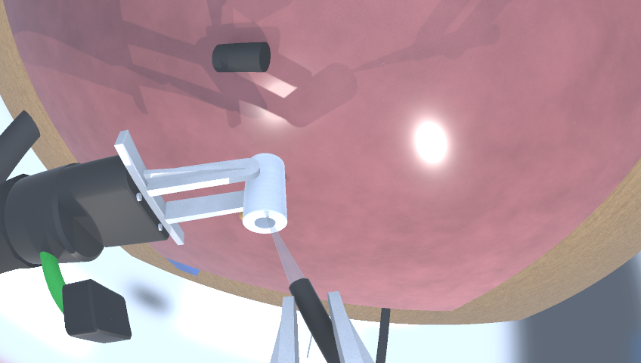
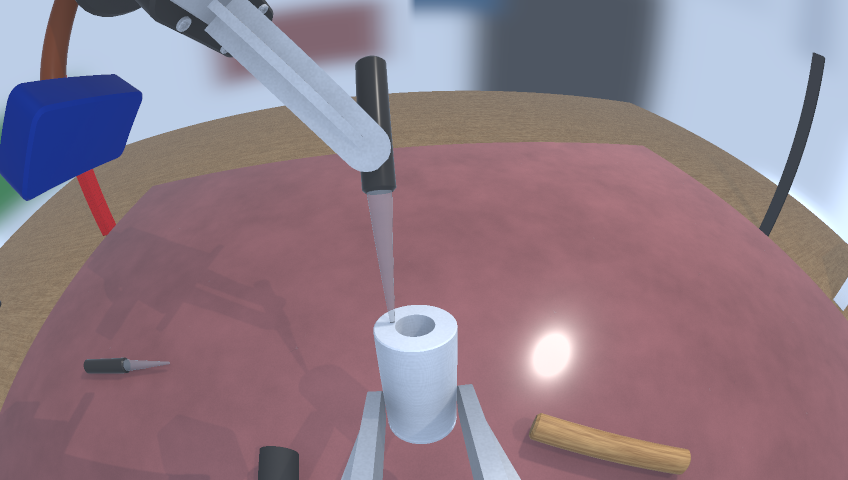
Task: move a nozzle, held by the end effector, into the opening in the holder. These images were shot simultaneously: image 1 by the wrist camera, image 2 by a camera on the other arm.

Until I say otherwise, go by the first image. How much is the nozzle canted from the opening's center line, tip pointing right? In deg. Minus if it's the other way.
-19.5
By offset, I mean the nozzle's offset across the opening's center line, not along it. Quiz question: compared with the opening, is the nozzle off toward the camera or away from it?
Toward it
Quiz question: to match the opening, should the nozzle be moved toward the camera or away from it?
Away from it
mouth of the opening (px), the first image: (264, 223)
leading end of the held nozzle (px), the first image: (267, 217)
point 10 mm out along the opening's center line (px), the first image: (265, 238)
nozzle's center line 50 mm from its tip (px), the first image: (306, 299)
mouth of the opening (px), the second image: (415, 325)
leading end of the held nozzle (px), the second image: (392, 322)
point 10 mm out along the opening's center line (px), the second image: (413, 297)
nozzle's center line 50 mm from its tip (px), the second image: (377, 163)
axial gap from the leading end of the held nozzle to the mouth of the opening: 0 mm
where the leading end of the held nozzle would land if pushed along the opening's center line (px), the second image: (392, 323)
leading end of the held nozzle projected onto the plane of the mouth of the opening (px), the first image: (267, 216)
